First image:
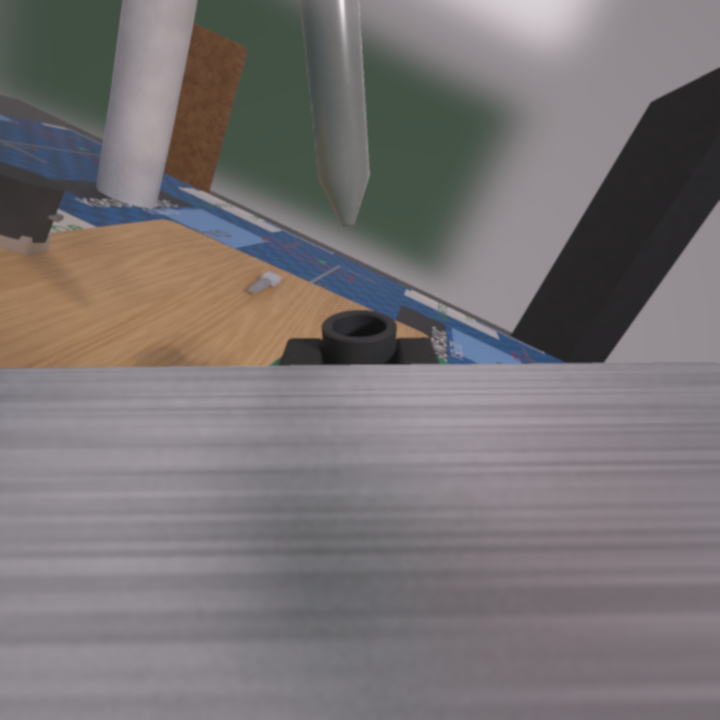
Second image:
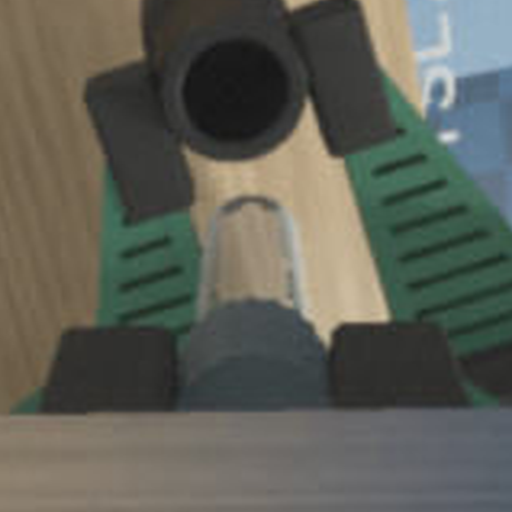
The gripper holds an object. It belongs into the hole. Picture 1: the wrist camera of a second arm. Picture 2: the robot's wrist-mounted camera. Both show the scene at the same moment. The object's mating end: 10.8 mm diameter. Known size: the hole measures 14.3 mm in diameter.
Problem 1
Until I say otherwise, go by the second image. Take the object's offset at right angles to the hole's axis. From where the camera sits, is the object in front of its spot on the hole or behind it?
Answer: behind
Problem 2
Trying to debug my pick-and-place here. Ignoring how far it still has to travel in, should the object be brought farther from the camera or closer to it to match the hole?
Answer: Closer
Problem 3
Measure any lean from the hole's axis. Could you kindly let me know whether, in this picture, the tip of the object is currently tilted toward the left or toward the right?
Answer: The tip is tilted toward the right.
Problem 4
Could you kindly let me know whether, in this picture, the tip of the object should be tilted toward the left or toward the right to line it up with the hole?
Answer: The tip should be tilted toward the left.
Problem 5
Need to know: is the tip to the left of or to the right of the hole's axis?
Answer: left
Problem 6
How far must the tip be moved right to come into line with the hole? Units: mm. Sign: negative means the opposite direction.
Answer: 2.0
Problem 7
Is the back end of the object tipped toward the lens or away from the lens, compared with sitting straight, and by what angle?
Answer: Toward the lens, 5°
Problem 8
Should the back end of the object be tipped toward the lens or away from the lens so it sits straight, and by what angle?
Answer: Away from the lens, 5°
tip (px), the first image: (347,225)
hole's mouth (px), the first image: (359,324)
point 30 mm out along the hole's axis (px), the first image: (358,203)
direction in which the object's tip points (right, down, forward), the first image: [0.07, 0.91, 0.42]
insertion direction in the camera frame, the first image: [0.00, 0.86, 0.50]
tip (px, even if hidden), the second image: (251,213)
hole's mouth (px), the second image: (234,93)
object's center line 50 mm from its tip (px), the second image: (254,395)
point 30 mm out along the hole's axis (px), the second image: (257,173)
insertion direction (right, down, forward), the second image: [-0.09, -0.46, 0.88]
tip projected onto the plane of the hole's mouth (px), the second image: (231,138)
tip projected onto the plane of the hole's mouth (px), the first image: (350,334)
